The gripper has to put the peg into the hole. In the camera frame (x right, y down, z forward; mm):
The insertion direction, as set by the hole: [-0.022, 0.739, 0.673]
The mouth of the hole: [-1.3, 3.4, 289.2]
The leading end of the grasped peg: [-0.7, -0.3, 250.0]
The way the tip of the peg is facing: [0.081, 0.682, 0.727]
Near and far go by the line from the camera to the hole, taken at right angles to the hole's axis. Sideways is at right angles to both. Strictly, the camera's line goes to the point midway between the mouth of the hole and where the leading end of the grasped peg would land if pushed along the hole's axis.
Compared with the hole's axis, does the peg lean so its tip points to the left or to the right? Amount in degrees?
6° right
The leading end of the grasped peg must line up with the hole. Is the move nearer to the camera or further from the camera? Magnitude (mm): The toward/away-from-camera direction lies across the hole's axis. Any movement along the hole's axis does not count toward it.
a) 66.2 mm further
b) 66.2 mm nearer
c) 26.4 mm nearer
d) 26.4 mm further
d
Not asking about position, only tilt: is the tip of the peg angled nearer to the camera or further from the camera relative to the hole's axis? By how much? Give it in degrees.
5° further
